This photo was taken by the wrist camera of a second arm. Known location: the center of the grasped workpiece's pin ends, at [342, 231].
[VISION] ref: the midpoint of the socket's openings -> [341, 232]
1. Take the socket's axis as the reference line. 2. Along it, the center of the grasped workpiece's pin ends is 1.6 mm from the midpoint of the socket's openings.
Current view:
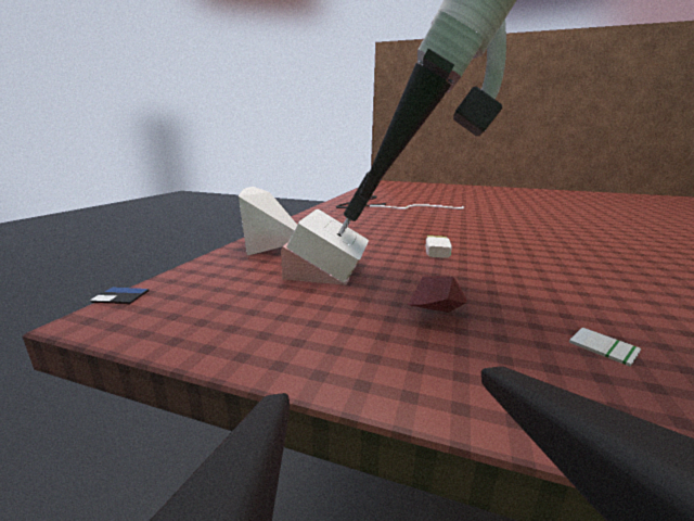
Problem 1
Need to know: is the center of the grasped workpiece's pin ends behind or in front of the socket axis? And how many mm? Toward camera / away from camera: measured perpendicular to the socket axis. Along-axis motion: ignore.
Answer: Can't tell exactly from this view: somewhere between 10 mm in front and 4 mm behind. A closer look or another angle would help.

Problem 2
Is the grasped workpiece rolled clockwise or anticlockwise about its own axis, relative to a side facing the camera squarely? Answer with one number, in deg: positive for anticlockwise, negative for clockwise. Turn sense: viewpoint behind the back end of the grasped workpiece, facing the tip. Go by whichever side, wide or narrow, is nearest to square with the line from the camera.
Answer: -2

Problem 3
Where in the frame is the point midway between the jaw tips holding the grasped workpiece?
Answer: [365, 194]

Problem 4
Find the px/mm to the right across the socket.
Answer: 1.0

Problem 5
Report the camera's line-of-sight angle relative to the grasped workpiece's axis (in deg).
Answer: 72

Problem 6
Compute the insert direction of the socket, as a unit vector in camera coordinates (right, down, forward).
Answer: [-0.49, 0.79, 0.38]

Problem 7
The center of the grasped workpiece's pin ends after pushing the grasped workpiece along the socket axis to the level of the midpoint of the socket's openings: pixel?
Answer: [341, 232]

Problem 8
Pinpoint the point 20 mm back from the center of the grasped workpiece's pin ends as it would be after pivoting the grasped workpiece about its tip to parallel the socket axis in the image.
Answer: [352, 213]
